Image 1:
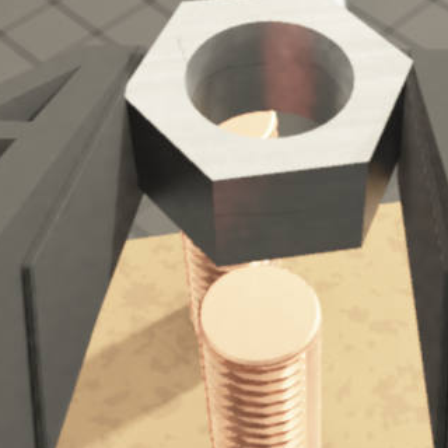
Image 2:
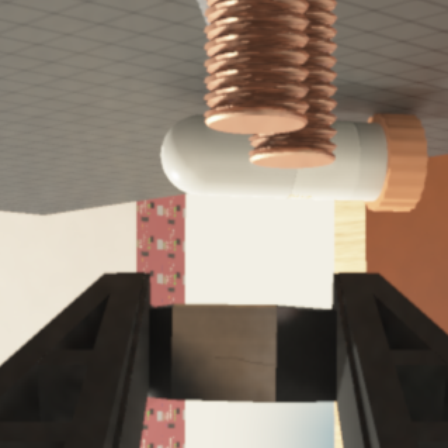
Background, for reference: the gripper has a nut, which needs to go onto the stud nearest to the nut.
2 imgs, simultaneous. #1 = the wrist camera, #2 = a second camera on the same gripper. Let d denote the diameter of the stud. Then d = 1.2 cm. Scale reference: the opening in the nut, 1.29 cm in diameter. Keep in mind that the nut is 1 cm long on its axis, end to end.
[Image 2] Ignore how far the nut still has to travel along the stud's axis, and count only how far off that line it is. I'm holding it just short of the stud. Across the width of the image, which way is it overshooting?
To the left.

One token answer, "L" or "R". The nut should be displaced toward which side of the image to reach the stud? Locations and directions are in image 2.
R

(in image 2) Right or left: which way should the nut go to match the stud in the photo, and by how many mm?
Right, 1.6 mm
